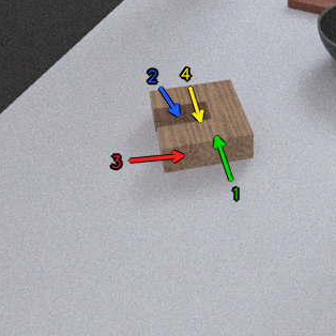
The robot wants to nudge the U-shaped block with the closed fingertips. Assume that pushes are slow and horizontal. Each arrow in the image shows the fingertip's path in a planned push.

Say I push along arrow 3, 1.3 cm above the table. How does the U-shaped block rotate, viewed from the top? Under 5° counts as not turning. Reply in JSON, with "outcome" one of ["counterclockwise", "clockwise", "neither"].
{"outcome": "counterclockwise"}
